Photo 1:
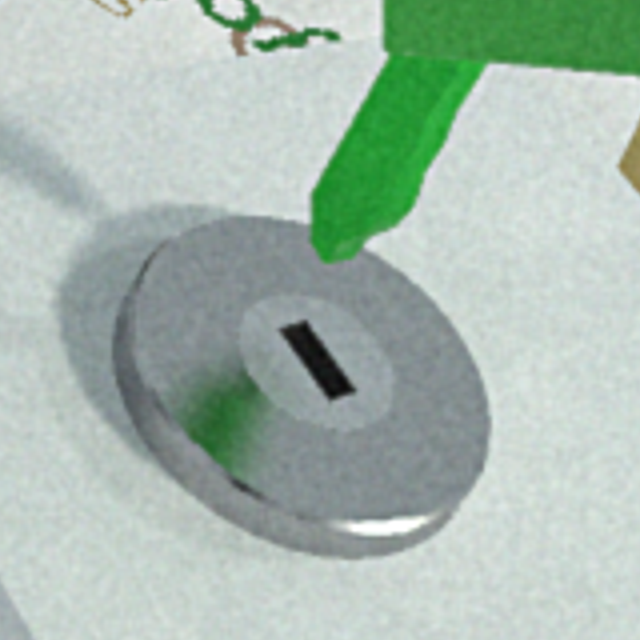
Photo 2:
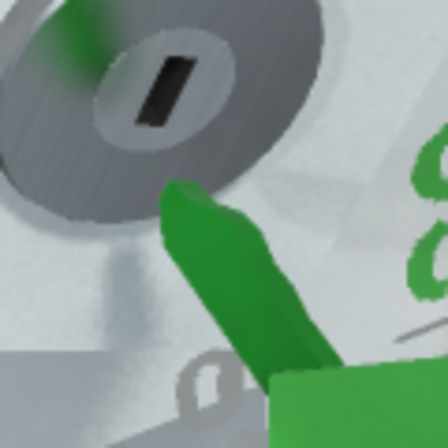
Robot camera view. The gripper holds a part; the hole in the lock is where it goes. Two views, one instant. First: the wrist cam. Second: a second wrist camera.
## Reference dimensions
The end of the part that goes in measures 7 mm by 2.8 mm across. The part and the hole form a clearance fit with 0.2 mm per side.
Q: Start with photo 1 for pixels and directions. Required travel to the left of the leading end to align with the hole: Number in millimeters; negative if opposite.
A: -3.5
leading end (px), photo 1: (331, 251)
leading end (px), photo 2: (177, 190)
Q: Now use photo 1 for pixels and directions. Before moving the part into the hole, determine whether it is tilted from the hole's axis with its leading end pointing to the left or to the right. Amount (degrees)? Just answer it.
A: 1° right
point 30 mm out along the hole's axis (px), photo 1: (494, 81)
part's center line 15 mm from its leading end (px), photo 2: (265, 314)
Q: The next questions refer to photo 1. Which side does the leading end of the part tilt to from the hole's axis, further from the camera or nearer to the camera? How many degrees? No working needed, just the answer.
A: 4° further
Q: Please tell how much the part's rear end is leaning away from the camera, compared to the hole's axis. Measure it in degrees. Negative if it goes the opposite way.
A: -4
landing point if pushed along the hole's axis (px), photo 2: (140, 131)
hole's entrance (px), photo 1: (317, 360)
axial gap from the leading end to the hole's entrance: 7.6 mm
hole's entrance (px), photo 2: (165, 91)
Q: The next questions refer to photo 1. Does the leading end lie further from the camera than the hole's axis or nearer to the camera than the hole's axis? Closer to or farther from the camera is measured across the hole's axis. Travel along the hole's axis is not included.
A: further
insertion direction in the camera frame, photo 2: [-0.46, -0.75, 0.48]
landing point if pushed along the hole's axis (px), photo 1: (291, 317)
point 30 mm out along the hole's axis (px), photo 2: (325, 344)
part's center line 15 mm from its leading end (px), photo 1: (411, 116)
